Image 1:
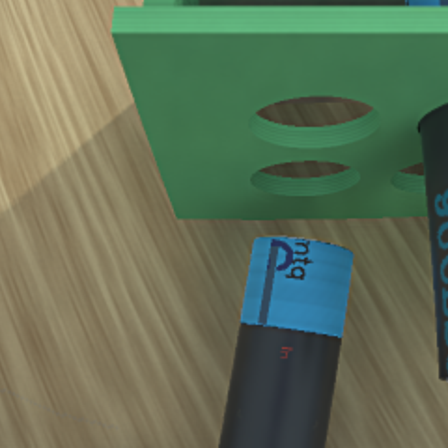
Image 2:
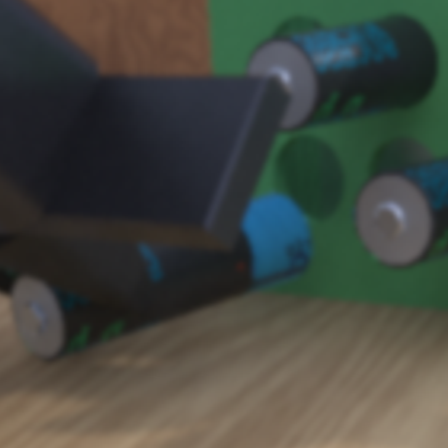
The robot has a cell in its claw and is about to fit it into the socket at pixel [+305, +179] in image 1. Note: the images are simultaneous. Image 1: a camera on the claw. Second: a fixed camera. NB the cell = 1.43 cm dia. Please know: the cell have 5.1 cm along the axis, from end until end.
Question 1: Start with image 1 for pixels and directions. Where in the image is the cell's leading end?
(304, 245)
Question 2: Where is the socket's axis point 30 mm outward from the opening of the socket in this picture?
(309, 403)
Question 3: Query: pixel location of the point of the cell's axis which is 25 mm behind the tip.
(276, 419)
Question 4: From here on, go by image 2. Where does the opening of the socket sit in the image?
(308, 178)
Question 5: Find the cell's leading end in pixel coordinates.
(283, 235)
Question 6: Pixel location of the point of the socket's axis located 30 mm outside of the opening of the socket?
(186, 208)
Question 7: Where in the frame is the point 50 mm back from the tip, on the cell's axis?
(37, 317)
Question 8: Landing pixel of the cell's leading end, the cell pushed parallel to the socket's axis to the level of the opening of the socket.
(311, 228)
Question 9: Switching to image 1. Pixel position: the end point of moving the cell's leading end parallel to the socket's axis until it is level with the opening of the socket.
(302, 198)
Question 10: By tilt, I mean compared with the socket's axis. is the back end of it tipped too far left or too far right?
left
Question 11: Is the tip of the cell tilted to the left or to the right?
The tip is tilted to the right.
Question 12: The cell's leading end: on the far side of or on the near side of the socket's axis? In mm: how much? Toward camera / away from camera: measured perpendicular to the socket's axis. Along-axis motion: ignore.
Far side, 8.3 mm
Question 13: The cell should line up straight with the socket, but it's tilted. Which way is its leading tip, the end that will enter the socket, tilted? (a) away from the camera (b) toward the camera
b
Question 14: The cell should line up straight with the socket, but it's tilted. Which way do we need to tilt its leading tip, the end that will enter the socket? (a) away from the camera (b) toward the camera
a
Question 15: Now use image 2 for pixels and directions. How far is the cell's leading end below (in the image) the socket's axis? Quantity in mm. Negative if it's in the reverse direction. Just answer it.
+8.1
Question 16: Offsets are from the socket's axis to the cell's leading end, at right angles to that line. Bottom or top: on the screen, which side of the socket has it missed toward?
bottom
